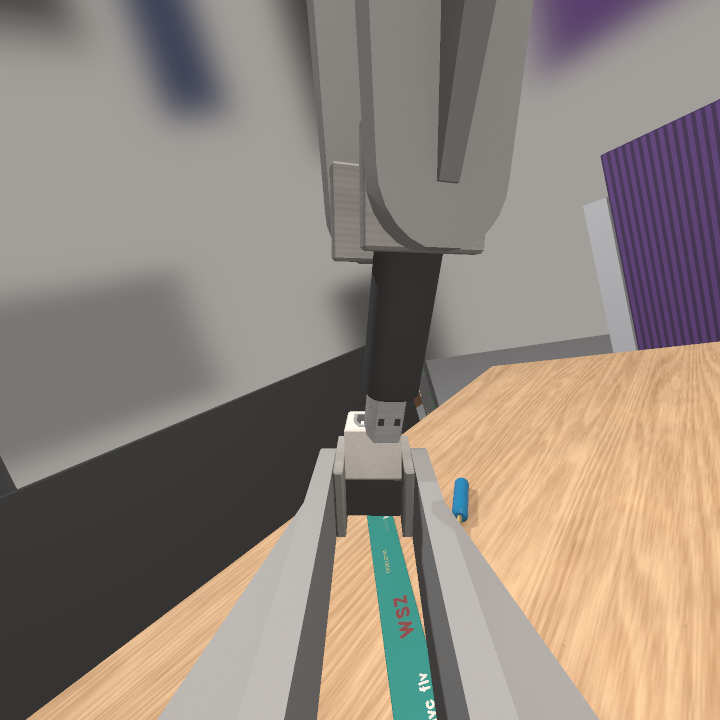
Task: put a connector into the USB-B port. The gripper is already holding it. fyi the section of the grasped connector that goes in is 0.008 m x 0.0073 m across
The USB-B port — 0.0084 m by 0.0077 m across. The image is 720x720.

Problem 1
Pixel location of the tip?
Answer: (383, 433)
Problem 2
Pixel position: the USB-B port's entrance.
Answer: (372, 419)
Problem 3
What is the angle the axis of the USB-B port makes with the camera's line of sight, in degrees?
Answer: 69
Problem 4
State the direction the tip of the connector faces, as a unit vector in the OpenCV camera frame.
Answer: [-0.08, 0.89, 0.45]
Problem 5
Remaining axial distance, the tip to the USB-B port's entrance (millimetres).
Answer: 1 mm
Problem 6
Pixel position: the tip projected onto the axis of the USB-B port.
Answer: (372, 415)
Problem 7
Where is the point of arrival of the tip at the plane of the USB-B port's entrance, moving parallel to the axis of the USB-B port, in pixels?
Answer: (383, 438)
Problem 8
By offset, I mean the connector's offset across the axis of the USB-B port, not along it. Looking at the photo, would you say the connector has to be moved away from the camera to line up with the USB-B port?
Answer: Yes
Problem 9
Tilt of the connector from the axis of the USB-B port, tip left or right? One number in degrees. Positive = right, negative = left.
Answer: -6
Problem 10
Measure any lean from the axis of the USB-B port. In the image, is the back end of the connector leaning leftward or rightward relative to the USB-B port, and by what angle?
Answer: Rightward, 6°
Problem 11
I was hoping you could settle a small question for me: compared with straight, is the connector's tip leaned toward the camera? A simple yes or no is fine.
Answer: No
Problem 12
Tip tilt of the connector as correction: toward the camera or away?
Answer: As correction, the tip should be tilted 14° toward the camera.
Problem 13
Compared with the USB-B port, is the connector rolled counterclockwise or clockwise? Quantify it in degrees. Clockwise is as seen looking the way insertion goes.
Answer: 10 degrees counterclockwise
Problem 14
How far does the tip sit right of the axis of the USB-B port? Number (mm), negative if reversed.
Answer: 3
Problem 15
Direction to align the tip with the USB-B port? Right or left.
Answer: Left
